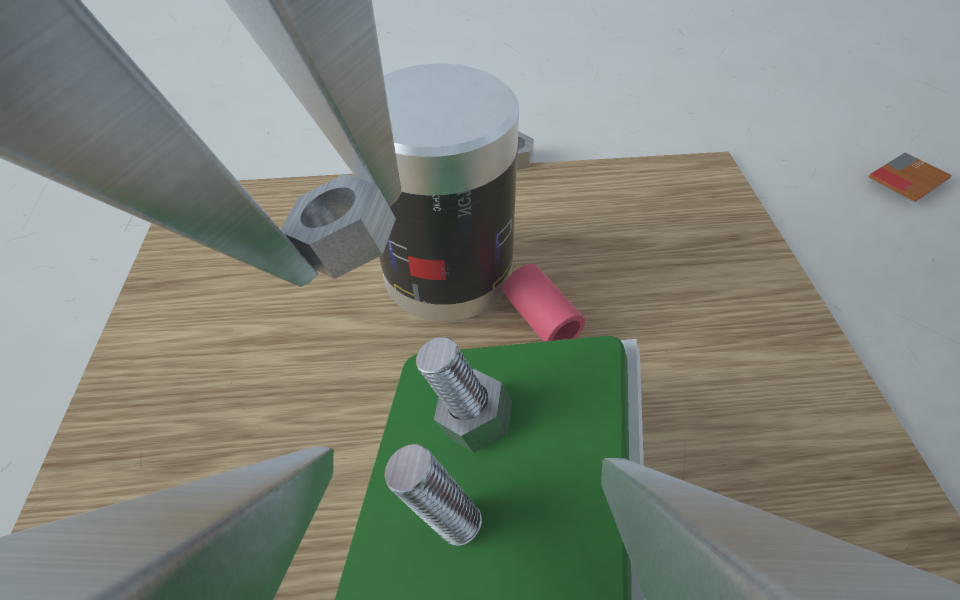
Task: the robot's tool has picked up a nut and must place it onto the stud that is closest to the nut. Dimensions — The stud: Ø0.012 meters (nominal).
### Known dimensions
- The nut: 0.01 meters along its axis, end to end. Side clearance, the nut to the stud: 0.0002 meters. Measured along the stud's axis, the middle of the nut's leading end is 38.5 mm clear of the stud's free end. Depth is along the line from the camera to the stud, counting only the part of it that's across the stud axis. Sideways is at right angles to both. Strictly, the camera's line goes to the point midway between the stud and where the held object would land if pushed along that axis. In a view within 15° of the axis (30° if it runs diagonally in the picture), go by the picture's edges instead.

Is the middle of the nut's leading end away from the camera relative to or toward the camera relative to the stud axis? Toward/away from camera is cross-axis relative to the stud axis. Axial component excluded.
Away

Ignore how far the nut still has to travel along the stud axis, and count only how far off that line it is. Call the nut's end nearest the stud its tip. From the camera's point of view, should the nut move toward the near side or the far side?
Toward the near side.

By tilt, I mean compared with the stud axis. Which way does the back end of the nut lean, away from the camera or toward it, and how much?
Toward the camera, 2 degrees.

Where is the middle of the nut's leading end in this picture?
(350,242)

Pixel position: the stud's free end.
(435,353)

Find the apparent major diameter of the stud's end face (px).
45

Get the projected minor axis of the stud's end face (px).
31

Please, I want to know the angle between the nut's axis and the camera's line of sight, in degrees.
57

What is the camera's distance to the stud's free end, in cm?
14.7 cm

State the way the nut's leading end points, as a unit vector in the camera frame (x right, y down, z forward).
[0.30, 0.65, 0.70]

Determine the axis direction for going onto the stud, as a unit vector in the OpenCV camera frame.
[0.35, 0.65, 0.68]

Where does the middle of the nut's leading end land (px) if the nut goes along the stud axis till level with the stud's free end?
(423,347)
